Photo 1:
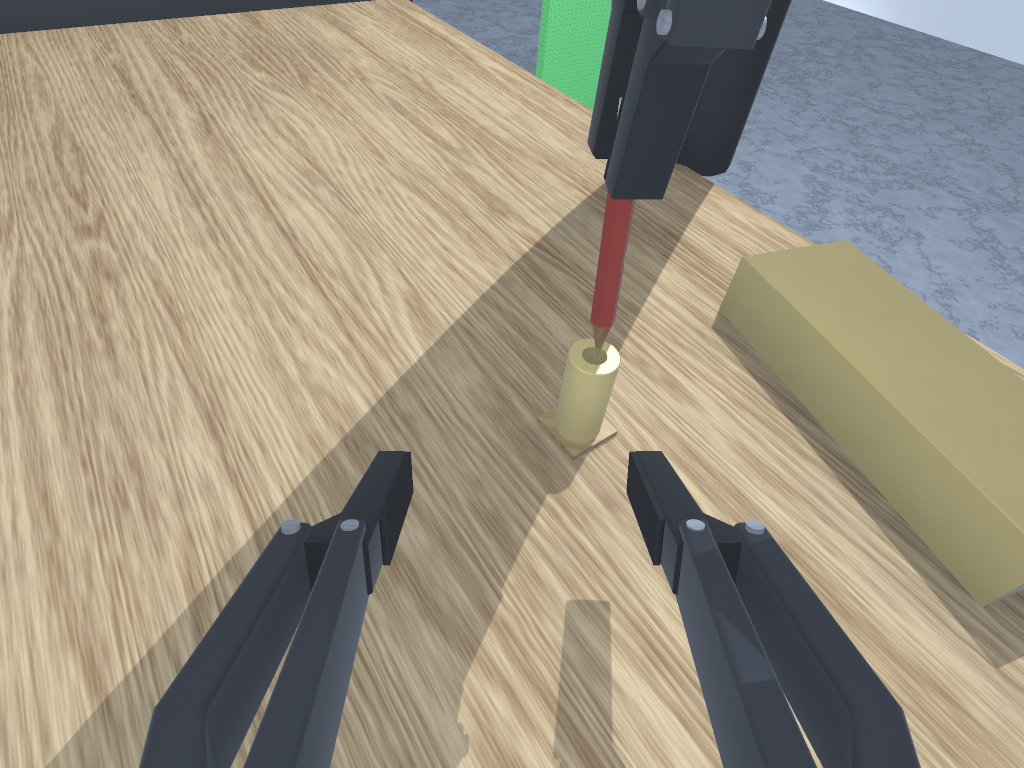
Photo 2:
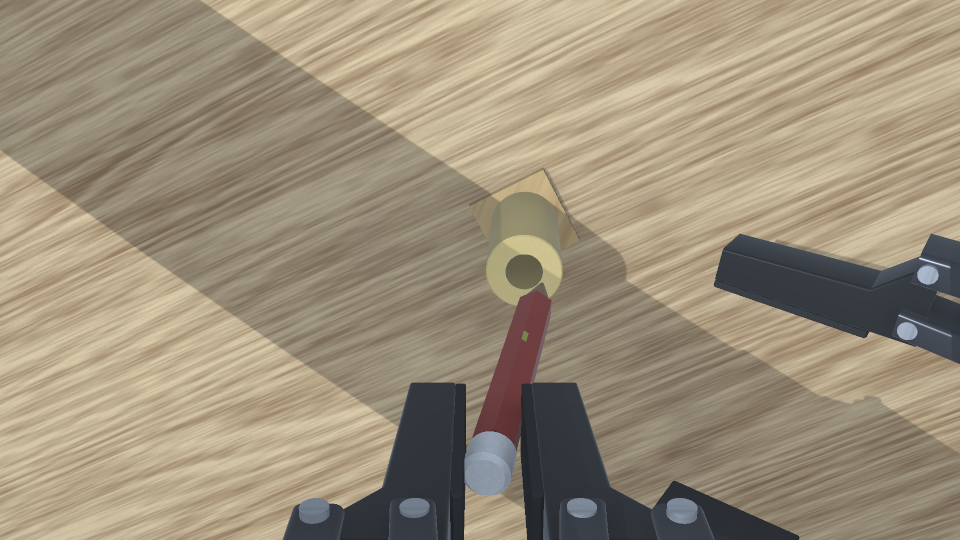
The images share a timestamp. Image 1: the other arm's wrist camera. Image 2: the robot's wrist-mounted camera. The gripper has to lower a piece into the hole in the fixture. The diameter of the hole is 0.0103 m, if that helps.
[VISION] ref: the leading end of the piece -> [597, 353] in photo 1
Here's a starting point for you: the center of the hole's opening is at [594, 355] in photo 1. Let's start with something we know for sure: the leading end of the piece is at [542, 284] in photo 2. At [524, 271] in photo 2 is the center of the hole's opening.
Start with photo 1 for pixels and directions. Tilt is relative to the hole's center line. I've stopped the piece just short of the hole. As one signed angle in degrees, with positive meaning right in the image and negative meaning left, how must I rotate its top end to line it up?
5°

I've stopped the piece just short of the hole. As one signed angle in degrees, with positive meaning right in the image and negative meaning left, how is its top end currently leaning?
-5°

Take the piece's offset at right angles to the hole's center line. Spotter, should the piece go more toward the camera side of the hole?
No

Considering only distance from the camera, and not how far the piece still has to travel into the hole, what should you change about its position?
Move it farther from the camera

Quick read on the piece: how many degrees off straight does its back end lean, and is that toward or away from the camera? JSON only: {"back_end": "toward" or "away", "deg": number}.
{"back_end": "away", "deg": 6}

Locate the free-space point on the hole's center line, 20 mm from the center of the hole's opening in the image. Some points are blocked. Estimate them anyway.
[604, 317]

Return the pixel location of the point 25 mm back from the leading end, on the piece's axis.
[605, 298]

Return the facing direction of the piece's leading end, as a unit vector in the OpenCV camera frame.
[-0.02, 0.76, 0.65]

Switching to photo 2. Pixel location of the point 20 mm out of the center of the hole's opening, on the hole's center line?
[523, 299]

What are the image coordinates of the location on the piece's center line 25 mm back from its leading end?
[530, 323]

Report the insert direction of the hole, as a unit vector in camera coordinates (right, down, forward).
[0.05, -0.35, 0.94]

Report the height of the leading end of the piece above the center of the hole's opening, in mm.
6

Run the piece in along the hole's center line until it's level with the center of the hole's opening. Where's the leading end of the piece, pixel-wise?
[541, 276]

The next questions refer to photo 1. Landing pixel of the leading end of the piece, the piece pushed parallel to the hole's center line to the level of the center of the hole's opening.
[594, 364]
